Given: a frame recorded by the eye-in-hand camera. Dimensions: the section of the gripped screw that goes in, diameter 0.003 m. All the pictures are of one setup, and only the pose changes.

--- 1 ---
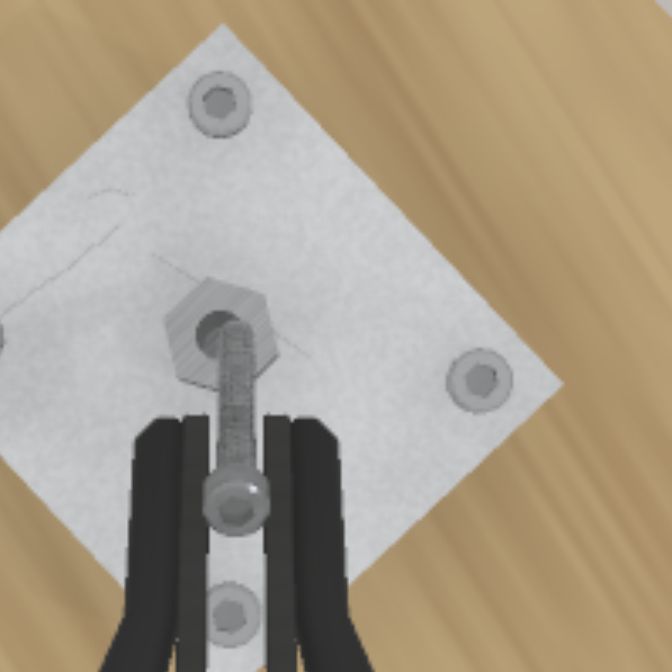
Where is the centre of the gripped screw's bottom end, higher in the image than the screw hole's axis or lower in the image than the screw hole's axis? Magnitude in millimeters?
0.5 mm lower

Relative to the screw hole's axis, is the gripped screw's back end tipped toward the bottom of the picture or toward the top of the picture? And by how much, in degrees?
31.5 deg down

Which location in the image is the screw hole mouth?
(220, 335)

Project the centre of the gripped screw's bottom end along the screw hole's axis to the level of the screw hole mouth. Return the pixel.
(237, 340)

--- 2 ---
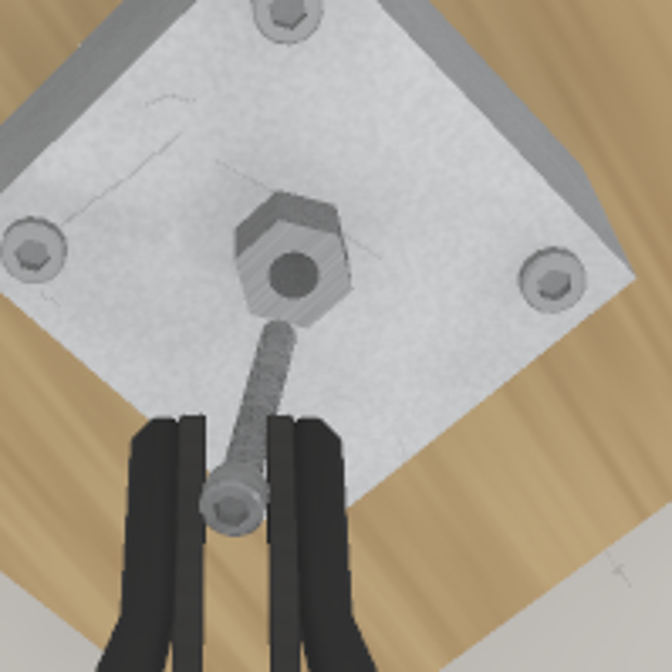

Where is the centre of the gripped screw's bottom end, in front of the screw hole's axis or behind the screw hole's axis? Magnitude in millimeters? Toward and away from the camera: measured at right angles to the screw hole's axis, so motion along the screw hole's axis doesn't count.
2.3 mm behind

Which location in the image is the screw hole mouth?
(293, 275)

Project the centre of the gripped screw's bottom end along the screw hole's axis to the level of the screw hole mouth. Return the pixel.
(277, 300)

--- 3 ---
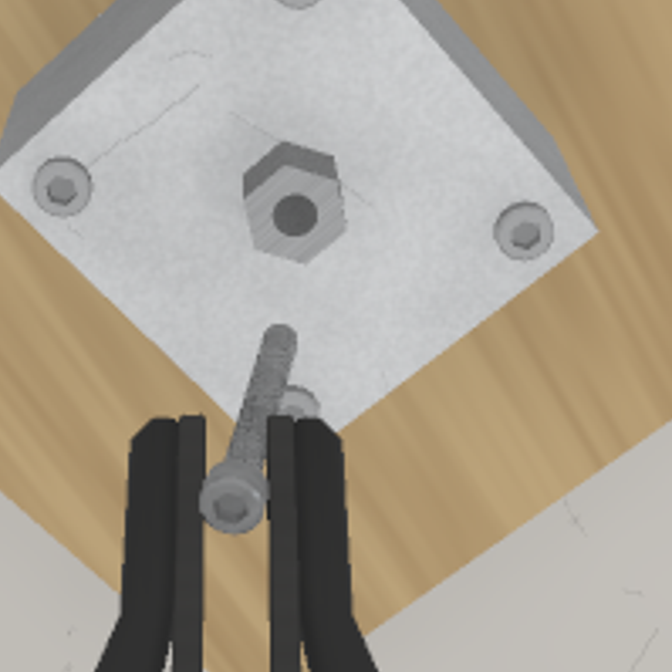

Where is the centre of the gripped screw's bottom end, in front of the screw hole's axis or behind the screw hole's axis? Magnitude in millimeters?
0.3 mm behind

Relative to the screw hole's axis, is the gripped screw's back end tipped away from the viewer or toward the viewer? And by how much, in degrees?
1.1 deg toward

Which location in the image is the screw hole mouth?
(295, 215)

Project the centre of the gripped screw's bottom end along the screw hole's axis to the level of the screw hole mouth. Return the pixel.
(274, 219)

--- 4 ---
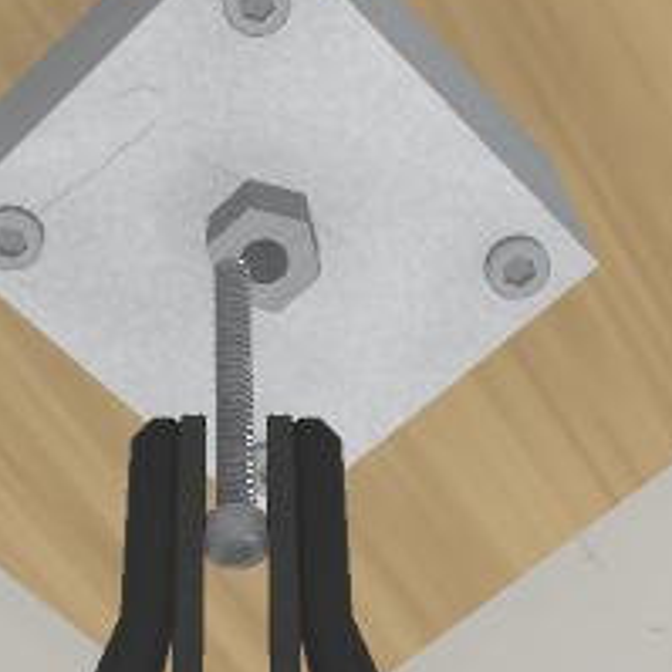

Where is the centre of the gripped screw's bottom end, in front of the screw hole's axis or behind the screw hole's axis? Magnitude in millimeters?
4.9 mm in front

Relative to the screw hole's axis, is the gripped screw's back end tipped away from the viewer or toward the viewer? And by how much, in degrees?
23.9 deg away

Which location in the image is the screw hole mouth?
(264, 261)

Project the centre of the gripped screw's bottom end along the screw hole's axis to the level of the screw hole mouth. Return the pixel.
(232, 210)

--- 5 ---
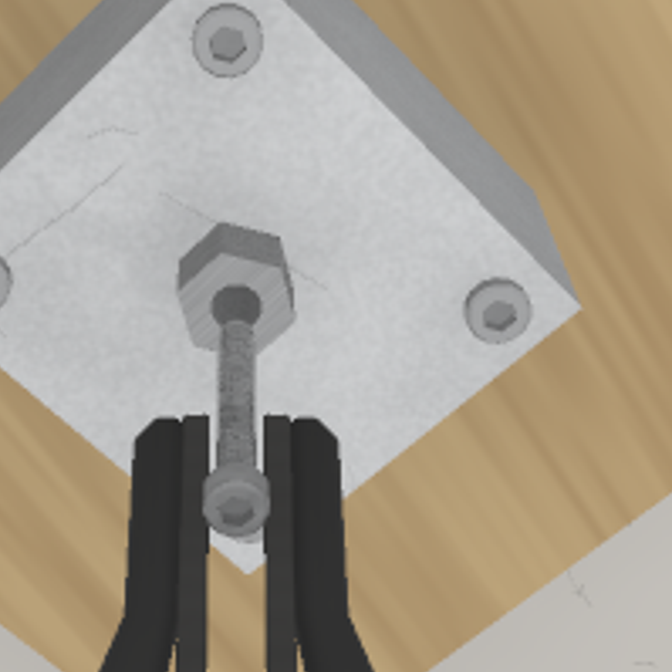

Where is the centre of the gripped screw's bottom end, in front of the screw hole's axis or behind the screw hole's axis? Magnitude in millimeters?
0.0 mm

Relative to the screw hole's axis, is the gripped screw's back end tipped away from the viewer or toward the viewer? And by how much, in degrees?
0.0 deg

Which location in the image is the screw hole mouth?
(236, 307)

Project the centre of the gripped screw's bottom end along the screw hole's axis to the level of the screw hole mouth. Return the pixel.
(236, 307)

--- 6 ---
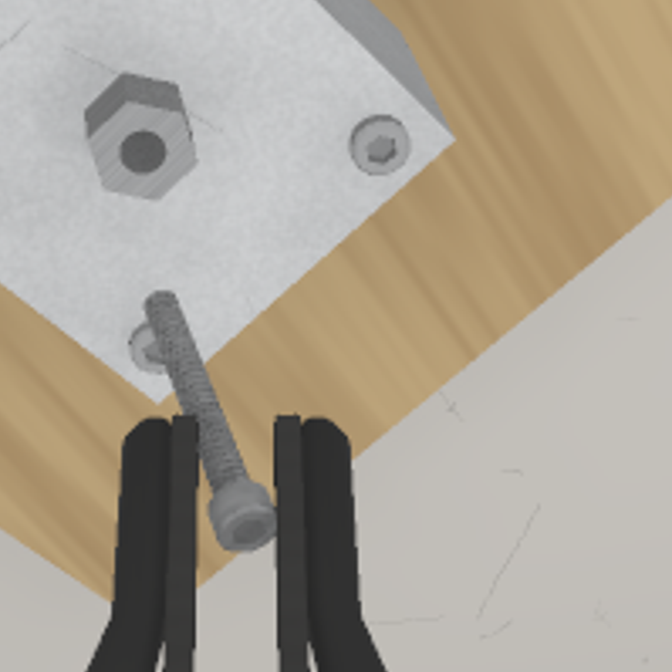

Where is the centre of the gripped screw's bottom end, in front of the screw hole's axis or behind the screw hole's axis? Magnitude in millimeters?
2.3 mm behind

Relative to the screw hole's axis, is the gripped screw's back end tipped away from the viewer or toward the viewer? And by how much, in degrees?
7.8 deg away

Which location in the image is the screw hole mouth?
(142, 152)

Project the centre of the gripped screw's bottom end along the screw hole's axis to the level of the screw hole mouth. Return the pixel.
(141, 174)
